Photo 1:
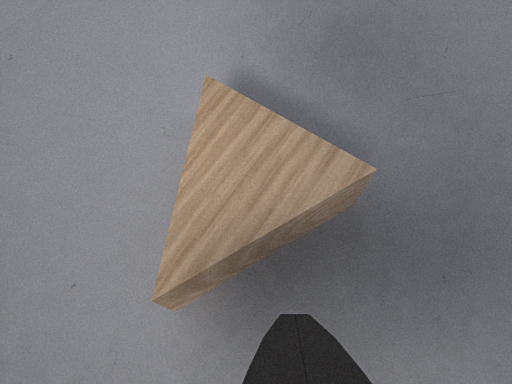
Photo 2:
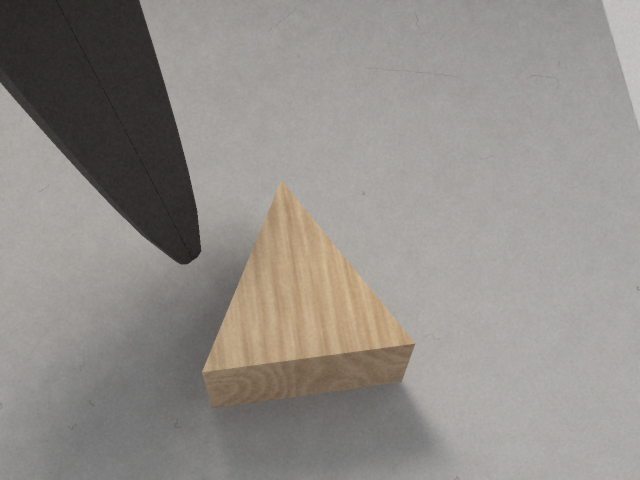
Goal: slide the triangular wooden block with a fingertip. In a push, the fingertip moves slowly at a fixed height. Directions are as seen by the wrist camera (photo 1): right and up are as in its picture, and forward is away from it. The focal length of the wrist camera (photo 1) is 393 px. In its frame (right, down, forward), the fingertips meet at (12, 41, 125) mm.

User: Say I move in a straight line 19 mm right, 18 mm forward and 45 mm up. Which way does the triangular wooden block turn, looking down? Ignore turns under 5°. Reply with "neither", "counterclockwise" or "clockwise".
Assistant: counterclockwise
